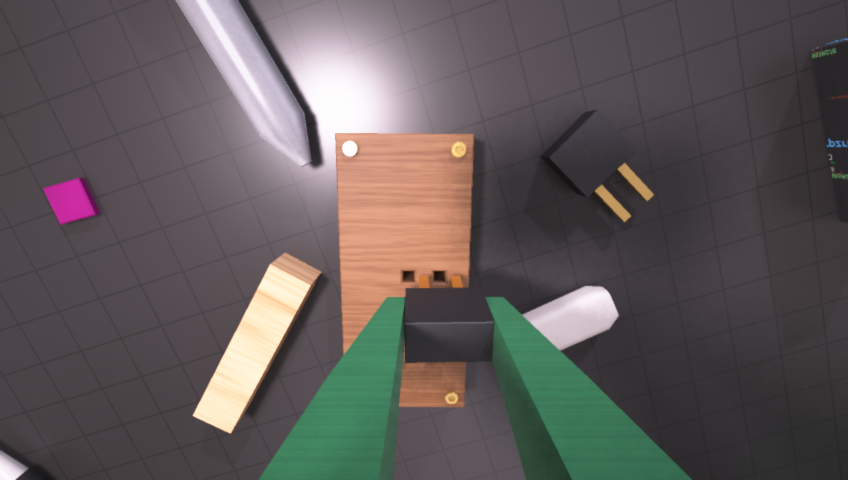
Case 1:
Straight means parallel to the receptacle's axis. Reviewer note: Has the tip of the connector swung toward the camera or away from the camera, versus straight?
The tip has swung 5.8° toward the camera.
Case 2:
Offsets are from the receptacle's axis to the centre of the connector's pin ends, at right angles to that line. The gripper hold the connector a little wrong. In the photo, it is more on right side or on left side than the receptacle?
Right side
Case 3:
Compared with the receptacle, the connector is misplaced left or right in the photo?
Right
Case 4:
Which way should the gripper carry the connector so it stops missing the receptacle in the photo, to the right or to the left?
It should carry it to the left.
